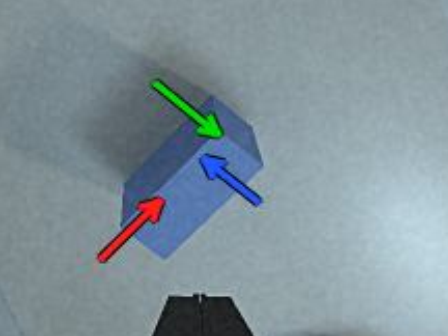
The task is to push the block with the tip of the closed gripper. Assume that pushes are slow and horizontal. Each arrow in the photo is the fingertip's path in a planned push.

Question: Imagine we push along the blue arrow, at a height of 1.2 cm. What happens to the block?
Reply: It slides, and turns counterclockwise by about 35° (seen from above).
